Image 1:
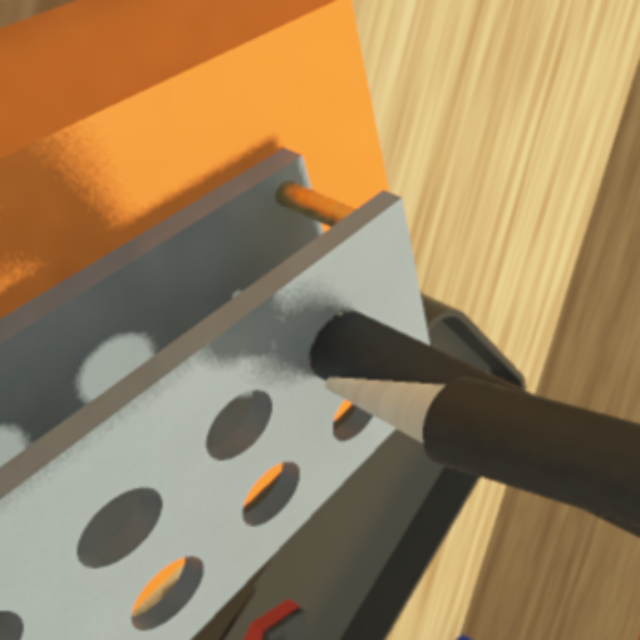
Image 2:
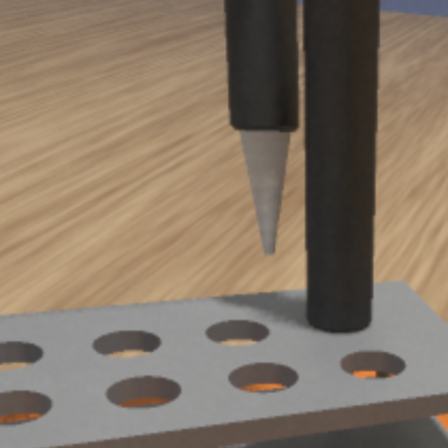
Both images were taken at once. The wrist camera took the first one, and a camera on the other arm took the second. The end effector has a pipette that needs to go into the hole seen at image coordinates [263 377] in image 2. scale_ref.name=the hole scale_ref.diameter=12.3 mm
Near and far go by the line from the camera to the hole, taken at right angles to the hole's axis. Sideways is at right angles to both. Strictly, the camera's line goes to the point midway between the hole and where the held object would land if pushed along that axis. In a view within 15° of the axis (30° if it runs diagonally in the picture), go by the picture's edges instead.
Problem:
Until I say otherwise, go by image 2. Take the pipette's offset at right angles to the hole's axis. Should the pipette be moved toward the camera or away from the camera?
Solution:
toward the camera

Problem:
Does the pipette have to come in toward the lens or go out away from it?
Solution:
in

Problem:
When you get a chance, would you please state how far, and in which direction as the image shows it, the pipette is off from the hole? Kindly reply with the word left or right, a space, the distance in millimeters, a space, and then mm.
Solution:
right 2 mm

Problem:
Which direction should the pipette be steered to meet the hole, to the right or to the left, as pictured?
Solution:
It should be steered to the left.

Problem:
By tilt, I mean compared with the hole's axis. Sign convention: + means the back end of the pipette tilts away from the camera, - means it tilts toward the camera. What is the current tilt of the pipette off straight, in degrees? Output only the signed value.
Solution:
+12.3

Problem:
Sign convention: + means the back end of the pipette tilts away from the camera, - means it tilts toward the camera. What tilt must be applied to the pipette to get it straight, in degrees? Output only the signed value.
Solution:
-12.3
